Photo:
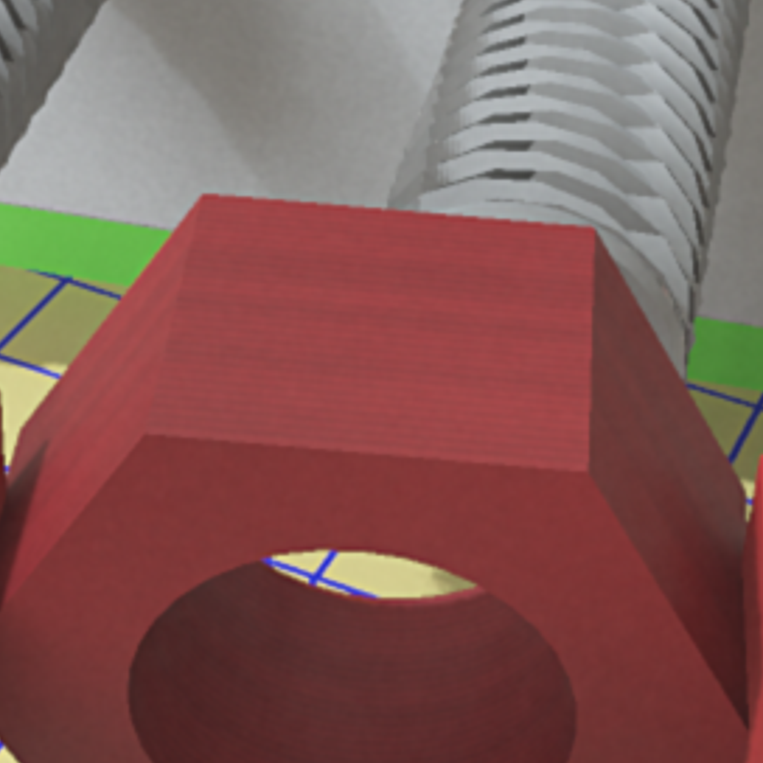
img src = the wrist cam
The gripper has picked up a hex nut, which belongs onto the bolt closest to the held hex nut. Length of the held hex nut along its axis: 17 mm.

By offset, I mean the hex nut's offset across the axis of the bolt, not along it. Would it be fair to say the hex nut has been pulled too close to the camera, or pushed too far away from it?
pulled
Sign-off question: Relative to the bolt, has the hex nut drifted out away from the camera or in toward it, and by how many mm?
In toward the camera, 3.3 mm
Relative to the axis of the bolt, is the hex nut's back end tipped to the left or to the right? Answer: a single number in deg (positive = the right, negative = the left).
8
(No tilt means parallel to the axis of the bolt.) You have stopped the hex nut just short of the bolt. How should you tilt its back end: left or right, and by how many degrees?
Left, 8°
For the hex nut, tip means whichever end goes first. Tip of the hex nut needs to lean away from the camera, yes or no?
Yes
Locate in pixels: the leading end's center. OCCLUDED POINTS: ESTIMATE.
(383, 455)
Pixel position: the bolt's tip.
(515, 353)
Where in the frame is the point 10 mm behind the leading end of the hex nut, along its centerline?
(365, 600)
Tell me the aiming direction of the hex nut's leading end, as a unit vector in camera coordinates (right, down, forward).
[0.05, -0.58, 0.82]
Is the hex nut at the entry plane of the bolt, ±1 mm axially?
No
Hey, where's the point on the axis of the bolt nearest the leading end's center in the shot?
(466, 532)
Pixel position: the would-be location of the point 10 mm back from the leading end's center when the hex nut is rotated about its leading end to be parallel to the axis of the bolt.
(340, 587)
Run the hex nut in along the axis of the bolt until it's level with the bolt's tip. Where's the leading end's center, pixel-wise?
(440, 282)
